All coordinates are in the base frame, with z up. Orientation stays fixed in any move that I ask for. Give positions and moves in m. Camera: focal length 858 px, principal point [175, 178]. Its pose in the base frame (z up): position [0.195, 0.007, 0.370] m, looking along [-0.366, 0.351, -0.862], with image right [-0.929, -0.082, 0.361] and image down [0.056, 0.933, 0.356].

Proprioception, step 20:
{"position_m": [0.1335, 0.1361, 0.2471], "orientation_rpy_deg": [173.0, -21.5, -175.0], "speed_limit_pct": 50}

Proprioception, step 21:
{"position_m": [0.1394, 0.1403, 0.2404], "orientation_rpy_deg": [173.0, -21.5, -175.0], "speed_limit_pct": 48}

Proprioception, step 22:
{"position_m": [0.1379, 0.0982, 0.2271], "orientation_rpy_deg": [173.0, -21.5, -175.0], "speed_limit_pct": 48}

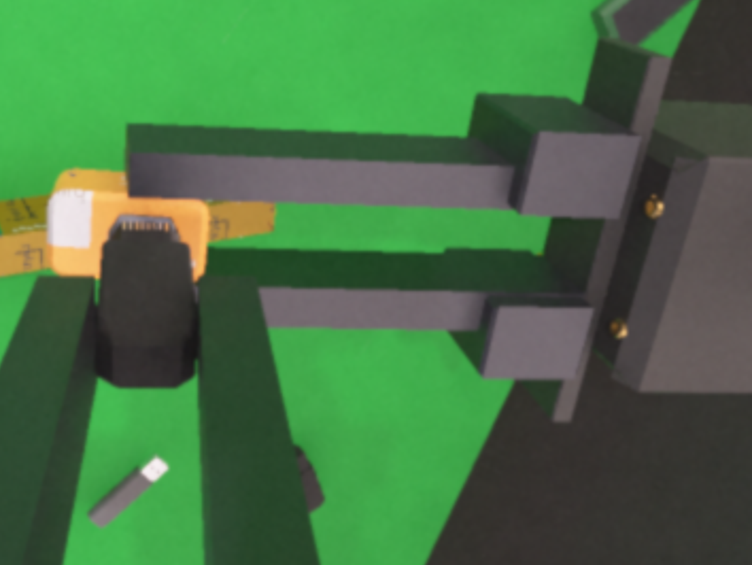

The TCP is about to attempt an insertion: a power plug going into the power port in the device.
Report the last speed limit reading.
48%
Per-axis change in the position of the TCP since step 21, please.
[-0.0015, -0.0421, -0.0133]
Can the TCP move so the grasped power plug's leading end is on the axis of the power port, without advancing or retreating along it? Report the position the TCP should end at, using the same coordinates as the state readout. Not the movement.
[0.1381, 0.0982, 0.2270]
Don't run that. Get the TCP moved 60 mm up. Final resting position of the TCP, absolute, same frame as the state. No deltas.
[0.1379, 0.0982, 0.2871]
